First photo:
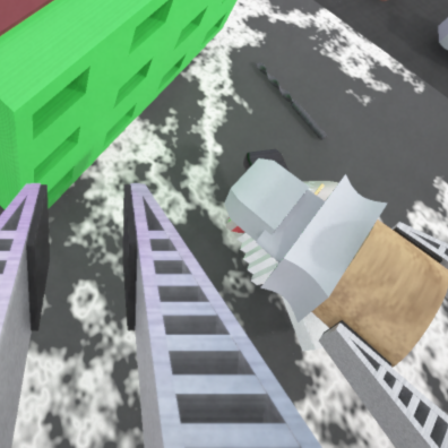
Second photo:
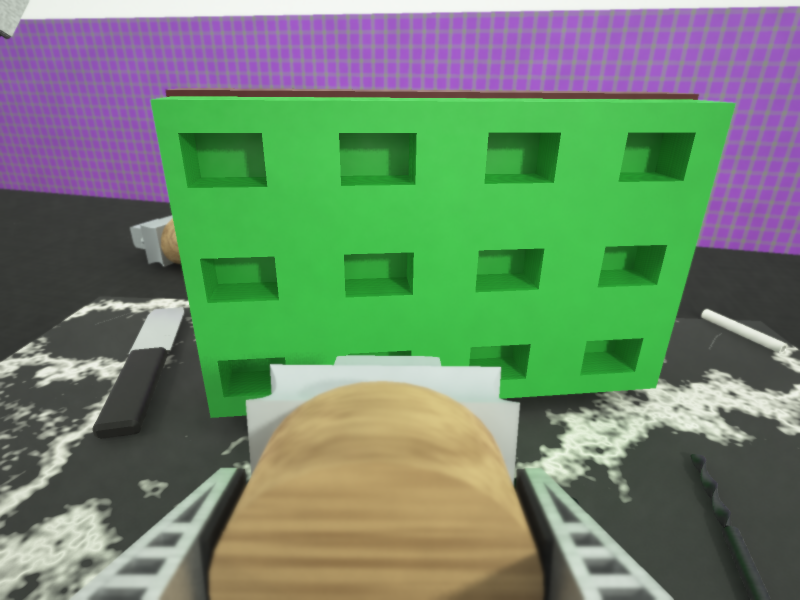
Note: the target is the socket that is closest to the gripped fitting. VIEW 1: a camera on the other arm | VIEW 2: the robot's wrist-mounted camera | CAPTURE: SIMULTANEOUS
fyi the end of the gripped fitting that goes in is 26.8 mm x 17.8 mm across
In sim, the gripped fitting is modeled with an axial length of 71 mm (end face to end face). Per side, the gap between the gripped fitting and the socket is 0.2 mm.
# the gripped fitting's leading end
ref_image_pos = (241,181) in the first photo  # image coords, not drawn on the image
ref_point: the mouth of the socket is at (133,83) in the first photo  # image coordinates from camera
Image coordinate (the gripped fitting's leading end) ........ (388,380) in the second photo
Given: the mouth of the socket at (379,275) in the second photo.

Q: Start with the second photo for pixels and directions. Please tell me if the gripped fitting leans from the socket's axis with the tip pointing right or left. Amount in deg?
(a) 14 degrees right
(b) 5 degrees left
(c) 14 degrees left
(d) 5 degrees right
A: d
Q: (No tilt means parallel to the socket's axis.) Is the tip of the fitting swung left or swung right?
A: It's swung right.
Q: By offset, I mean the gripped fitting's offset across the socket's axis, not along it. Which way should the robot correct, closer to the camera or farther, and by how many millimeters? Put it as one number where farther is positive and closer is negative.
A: -3.8 mm
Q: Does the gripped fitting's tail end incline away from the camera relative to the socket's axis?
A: No
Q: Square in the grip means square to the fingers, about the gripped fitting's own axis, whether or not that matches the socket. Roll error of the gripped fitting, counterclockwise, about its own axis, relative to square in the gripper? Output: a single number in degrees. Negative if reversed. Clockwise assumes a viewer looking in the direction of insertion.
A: -1
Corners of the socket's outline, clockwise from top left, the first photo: (118,89), (153,57), (145,77), (113,109)
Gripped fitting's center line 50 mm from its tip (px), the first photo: (352,270)
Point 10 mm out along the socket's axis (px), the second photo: (381,285)
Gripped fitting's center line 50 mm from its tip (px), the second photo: (382,495)
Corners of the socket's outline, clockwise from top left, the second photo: (343,254), (413,252), (412,294), (345,297)
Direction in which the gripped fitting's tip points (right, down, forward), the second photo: [0.00, -0.25, 0.97]
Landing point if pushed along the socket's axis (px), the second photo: (371,285)
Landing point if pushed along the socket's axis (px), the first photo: (128,91)
